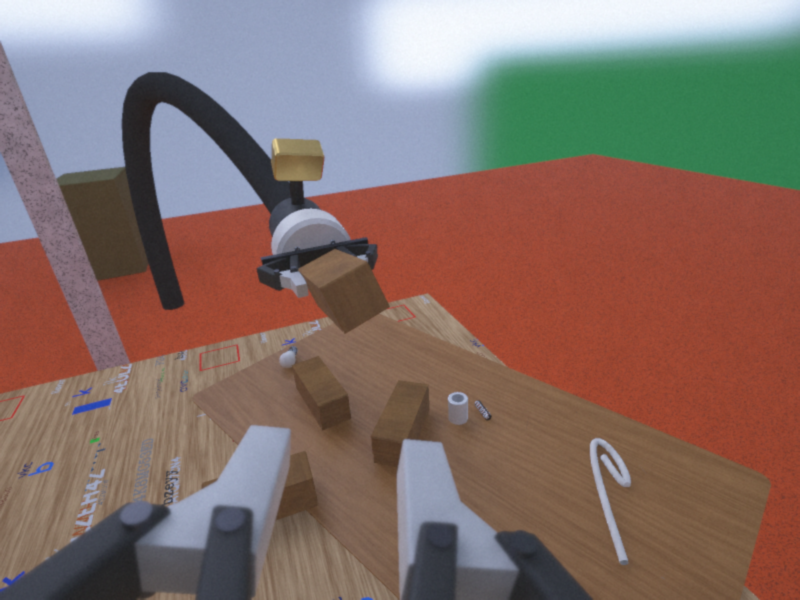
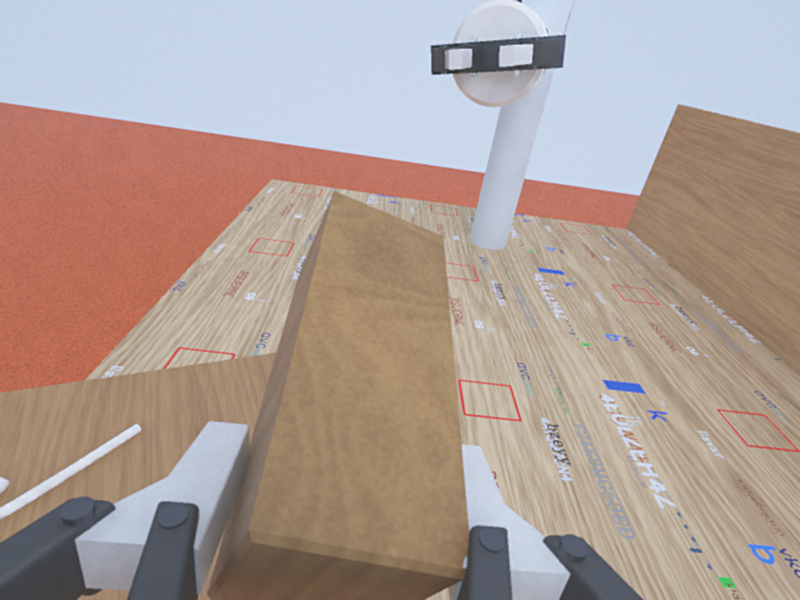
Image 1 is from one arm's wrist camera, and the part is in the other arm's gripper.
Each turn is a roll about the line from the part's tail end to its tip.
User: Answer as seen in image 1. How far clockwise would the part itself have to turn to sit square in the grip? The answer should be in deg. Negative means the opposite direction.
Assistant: 17
